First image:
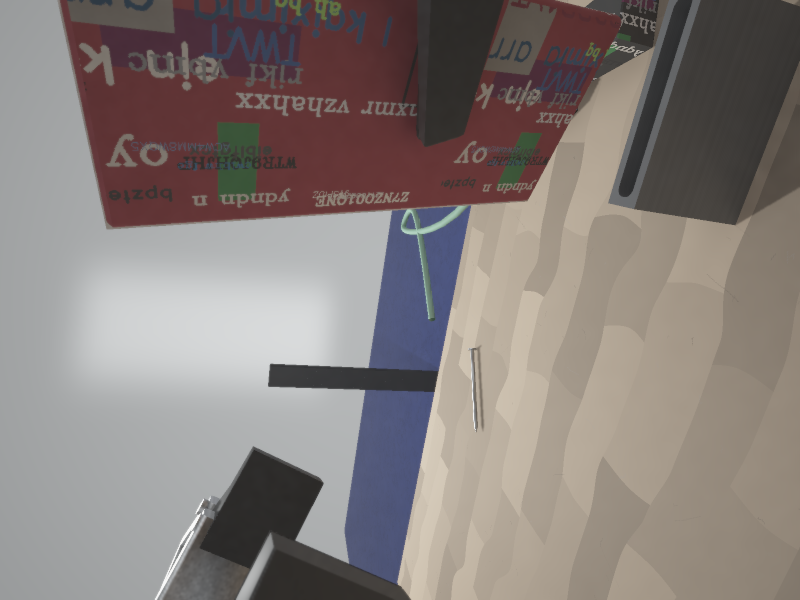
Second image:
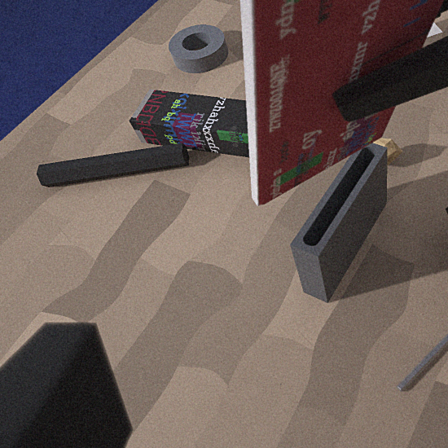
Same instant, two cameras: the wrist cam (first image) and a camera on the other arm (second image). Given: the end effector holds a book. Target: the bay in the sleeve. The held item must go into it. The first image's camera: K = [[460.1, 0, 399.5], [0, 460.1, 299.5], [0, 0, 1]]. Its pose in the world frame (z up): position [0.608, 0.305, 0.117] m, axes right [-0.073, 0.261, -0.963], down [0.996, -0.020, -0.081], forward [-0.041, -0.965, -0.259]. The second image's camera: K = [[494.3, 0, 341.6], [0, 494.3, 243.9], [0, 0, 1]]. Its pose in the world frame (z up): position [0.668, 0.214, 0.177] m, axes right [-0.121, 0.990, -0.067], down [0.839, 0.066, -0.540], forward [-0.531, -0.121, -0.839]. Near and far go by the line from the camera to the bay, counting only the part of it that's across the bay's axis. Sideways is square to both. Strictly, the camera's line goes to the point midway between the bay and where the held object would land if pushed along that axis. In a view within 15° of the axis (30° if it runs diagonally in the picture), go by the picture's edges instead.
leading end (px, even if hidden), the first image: (565, 119)
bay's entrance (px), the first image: (652, 102)
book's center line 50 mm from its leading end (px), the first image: (434, 112)
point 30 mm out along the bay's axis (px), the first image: (571, 83)
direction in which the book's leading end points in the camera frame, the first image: [0.86, -0.15, 0.49]
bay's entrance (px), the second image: (341, 193)
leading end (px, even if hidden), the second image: (320, 165)
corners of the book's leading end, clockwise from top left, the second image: (254, 196), (375, 128), (381, 136), (259, 205)
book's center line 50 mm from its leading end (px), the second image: (338, 88)
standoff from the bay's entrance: 27.7 mm
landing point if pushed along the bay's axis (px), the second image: (326, 208)
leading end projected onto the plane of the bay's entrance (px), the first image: (638, 134)

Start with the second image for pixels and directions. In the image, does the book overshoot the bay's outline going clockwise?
Yes.

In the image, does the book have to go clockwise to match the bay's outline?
No.

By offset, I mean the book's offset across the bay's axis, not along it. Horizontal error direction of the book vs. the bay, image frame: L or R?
L

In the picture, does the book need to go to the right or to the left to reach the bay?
It needs to go to the right.

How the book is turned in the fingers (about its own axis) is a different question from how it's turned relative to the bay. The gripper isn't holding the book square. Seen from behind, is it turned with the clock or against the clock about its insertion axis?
It's turned against the clock.

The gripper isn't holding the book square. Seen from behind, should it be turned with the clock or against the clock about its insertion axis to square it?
It should be turned with the clock.

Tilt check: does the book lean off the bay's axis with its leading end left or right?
left

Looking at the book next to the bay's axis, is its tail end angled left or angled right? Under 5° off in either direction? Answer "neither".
right

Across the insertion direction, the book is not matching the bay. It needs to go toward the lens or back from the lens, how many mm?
Back from the lens, 7.1 mm.

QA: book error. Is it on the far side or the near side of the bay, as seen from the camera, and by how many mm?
Near side, 7.1 mm

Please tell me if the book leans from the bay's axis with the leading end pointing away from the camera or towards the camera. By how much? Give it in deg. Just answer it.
away, 17°

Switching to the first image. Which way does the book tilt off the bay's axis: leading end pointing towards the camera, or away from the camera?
away
